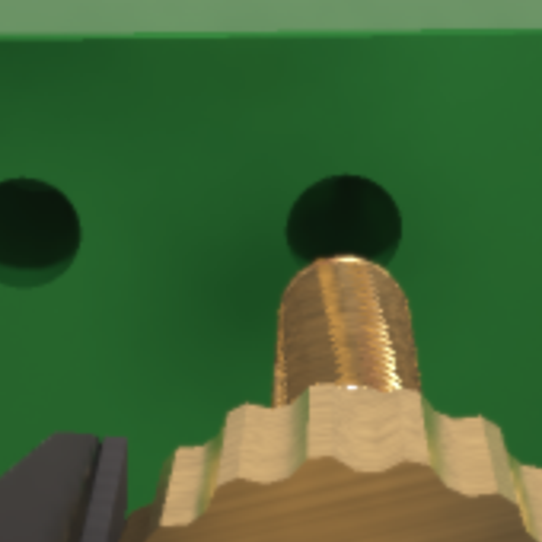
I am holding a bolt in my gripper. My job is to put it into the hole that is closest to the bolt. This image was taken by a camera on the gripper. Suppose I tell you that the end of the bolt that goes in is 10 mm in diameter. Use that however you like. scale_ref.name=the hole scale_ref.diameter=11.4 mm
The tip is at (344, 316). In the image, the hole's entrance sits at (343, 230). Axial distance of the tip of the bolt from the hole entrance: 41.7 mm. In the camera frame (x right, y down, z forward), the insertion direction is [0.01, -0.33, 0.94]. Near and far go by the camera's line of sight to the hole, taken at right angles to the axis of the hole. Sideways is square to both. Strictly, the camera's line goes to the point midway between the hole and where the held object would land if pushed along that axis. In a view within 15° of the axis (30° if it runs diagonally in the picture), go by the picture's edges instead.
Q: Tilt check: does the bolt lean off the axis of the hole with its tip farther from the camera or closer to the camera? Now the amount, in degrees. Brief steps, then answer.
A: If it were straight, the bolt would be seen about 21° from end-on
It's seen about 17° from end-on
Its tail end leans 21 - 17 = 4° closer to the camera, so its tip points farther from the camera
=> 4° farther

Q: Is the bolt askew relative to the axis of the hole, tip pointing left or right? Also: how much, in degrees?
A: 5° right

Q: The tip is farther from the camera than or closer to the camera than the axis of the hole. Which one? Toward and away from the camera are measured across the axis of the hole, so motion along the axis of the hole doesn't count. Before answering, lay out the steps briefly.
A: Tip at (344, 316), hole at (343, 230)
Gap along the axis ≈ 41.7 mm
Pushed straight in, it lands at (294, 172)
Its miss has a component of 71.8 px closer to the camera
Scale that way ≈ 9.81 px/mm
Offset = 71.8 / 9.81 = 7.3 mm
=> Closer

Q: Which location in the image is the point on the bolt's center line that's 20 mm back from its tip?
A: (346, 406)

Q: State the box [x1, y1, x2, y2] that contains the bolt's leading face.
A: [280, 256, 407, 376]

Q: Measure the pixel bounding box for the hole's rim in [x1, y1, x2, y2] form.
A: [286, 174, 401, 284]

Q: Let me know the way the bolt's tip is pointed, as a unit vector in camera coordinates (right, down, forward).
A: [0.12, -0.28, 0.95]

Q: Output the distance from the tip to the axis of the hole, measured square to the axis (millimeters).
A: 7.7

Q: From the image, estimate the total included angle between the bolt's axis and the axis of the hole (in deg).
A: 7
